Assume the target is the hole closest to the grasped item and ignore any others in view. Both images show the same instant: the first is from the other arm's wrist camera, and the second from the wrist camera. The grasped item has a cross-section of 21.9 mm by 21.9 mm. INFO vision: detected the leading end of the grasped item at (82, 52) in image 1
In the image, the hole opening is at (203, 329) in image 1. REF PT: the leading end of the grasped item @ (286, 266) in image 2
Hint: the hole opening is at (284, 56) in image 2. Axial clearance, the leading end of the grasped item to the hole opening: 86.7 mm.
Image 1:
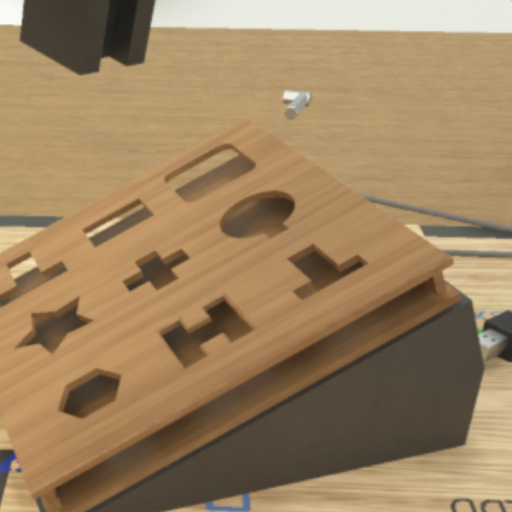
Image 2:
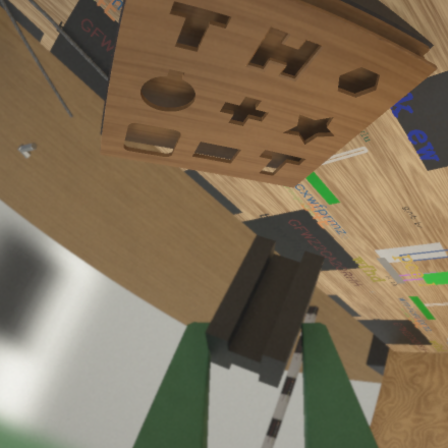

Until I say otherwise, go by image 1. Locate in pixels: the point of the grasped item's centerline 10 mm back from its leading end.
(88, 10)
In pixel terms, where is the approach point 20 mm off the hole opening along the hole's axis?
(181, 277)
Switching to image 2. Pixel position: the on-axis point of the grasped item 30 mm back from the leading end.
(251, 345)
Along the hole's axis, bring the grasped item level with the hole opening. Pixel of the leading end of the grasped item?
(274, 66)
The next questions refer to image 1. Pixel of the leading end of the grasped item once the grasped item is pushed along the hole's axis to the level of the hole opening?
(197, 316)
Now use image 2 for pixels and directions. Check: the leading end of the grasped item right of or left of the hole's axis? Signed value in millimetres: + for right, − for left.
-4.7
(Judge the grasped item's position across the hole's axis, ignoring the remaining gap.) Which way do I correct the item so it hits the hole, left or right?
right
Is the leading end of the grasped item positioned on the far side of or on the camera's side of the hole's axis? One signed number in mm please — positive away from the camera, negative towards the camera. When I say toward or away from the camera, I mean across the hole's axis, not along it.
6.0
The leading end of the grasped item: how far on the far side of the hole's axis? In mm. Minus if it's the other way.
6.0
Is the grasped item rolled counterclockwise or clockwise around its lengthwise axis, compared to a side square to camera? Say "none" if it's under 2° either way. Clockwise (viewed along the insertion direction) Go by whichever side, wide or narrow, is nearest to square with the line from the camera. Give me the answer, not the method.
Counterclockwise
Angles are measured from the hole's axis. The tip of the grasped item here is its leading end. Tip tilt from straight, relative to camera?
25° away from the camera.
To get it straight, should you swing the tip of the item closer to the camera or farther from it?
closer
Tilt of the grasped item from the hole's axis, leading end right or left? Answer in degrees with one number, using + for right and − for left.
21
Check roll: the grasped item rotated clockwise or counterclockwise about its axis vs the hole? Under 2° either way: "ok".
Counterclockwise
